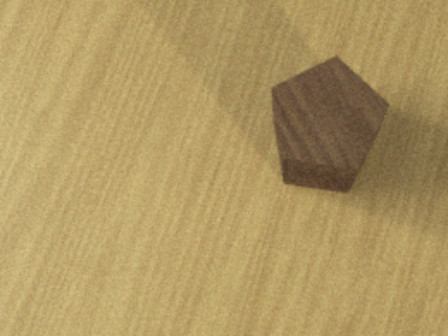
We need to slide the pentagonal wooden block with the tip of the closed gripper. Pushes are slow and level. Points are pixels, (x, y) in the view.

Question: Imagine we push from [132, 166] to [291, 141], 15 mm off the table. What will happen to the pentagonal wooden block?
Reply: It slides along with almost no turn.
